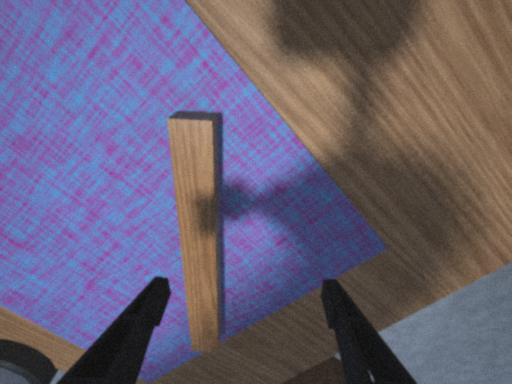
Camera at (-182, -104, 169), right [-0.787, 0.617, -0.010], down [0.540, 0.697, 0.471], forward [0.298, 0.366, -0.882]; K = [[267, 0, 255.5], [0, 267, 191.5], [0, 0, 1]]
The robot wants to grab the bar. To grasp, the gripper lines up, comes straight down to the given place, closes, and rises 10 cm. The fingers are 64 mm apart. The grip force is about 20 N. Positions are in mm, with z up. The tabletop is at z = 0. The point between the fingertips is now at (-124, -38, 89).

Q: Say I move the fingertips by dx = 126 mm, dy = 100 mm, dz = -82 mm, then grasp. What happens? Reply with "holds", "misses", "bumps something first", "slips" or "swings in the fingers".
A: holds

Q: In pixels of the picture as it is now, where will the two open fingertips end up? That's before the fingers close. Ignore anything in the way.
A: (180, 334) and (246, 335)
